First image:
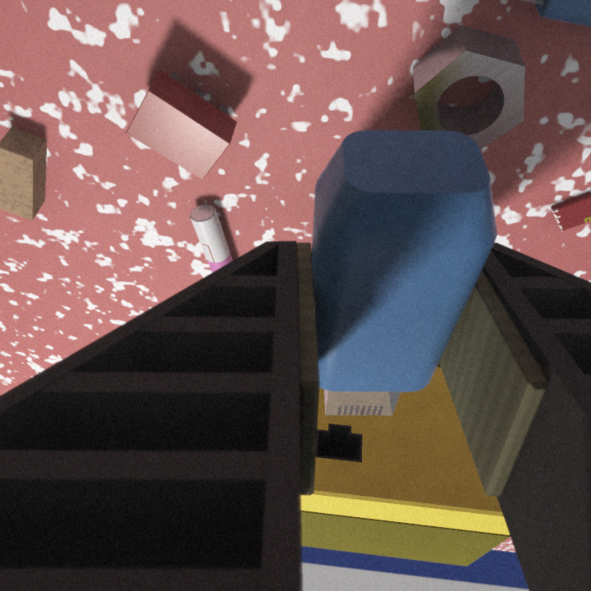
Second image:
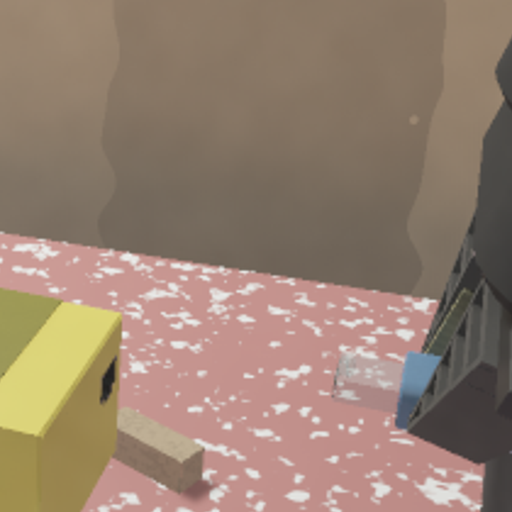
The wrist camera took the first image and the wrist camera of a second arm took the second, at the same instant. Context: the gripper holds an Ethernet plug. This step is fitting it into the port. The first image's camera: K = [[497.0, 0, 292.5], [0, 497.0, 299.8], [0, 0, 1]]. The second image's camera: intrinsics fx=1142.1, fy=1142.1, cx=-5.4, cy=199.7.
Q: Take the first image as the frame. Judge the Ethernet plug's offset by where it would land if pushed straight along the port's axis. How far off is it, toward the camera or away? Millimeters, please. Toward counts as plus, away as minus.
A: +14.2 mm
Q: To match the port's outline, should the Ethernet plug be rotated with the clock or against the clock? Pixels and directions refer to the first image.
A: with
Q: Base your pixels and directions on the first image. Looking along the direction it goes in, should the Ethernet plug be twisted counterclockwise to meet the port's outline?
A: No.
